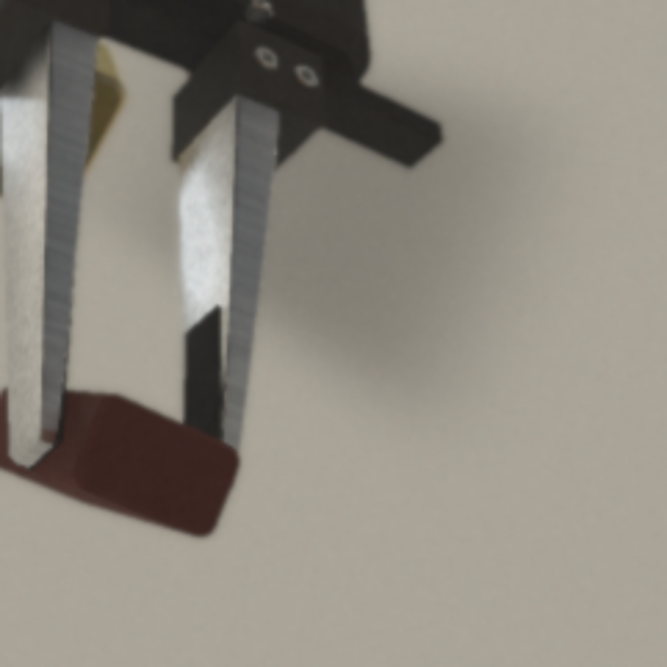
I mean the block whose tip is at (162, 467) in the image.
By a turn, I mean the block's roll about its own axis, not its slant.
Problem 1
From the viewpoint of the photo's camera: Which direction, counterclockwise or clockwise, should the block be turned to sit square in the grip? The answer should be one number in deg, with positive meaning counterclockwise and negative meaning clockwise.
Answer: 7
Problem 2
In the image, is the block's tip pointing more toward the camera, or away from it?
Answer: toward
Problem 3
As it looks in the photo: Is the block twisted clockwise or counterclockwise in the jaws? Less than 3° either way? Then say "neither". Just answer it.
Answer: clockwise
